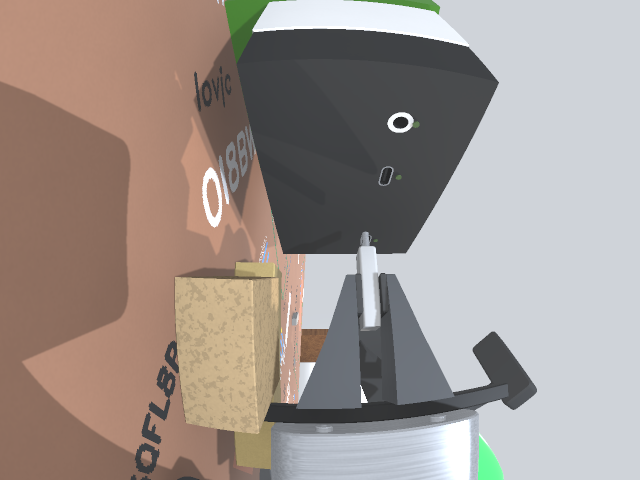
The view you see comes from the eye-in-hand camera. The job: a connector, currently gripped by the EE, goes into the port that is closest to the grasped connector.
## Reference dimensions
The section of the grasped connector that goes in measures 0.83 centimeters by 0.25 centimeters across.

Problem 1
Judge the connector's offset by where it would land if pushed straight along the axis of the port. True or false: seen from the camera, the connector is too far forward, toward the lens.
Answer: True

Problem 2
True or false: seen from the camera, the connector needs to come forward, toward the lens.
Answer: False

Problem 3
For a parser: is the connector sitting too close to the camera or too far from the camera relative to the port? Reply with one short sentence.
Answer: It is too close to the camera.

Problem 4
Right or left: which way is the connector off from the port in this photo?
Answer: It's off to the left.
